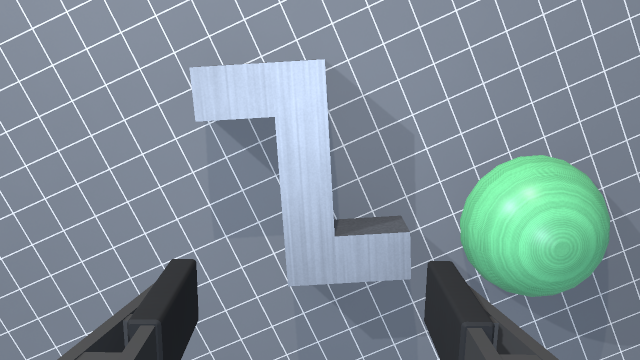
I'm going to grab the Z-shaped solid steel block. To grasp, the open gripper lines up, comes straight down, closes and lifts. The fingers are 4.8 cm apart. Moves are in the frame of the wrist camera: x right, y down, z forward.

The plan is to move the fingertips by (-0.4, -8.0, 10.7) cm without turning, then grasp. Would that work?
No

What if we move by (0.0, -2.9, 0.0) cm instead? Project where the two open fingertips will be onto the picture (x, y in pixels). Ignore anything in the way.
(198, 154) and (425, 157)

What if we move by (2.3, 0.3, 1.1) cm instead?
(309, 292) and (517, 294)

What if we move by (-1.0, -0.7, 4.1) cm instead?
(196, 235) and (363, 236)

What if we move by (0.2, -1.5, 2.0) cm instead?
(222, 214) and (416, 216)

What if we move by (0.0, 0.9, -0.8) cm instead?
(188, 346) and (433, 347)

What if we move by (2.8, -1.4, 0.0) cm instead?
(332, 222) and (558, 224)

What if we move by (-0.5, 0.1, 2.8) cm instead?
(202, 270) and (384, 271)
